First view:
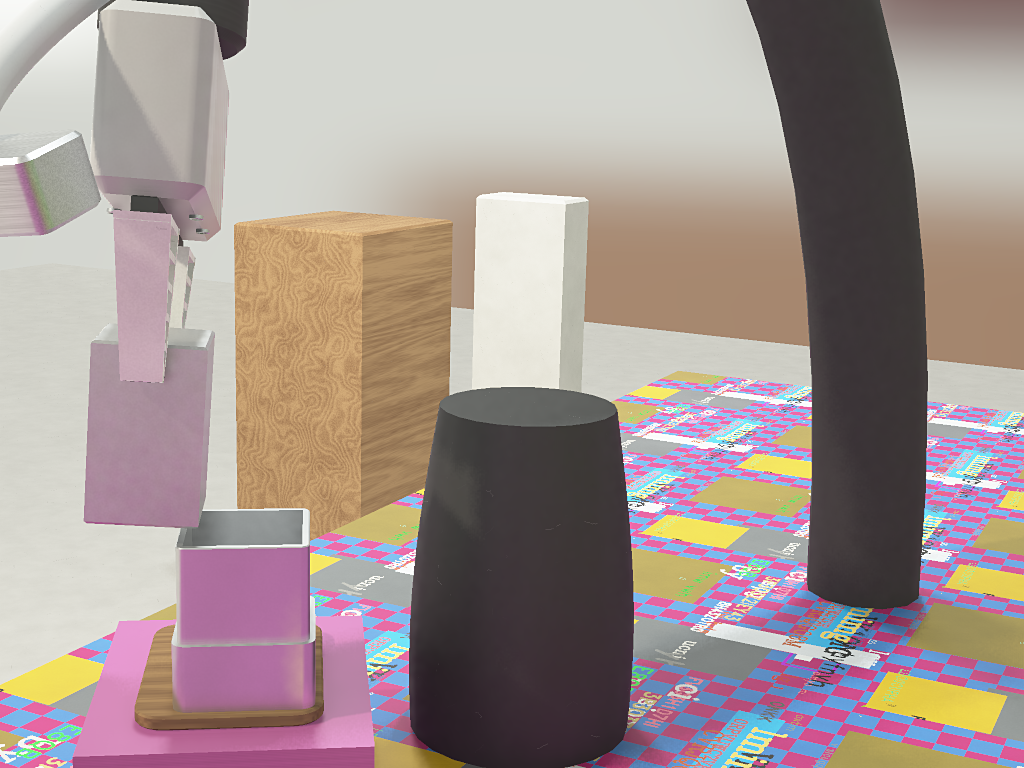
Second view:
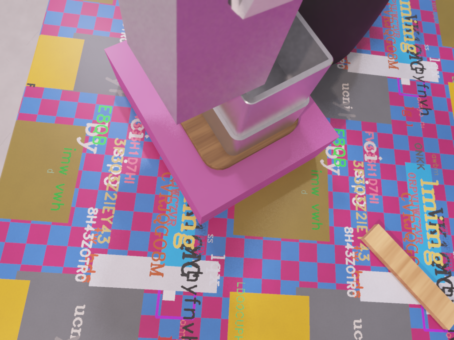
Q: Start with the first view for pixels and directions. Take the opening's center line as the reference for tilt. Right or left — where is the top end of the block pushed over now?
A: It is pushed over to the right.

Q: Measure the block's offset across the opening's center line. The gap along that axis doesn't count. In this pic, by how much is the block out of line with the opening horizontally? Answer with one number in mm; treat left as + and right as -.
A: +34.8 mm

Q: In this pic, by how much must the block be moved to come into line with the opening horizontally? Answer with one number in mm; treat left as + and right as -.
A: -34.8 mm

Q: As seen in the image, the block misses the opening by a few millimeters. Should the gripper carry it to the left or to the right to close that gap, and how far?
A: To the right, 34.8 mm
